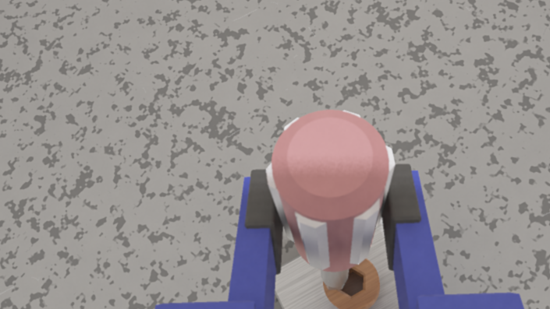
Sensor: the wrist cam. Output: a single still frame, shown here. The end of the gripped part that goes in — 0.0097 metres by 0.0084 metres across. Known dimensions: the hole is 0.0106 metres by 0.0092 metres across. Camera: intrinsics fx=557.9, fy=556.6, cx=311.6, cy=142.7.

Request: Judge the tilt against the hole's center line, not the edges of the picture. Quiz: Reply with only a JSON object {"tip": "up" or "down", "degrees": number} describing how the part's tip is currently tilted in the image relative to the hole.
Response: {"tip": "down", "degrees": 2}
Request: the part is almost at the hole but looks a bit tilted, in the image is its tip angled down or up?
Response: its tip is angled down.
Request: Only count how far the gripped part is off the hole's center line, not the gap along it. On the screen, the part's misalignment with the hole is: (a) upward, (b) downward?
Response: (a) upward
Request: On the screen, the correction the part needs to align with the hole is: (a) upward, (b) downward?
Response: (b) downward
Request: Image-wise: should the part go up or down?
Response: Down
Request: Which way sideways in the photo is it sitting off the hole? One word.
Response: left
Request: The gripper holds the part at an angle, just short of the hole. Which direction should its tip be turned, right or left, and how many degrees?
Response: Right, 5 degrees
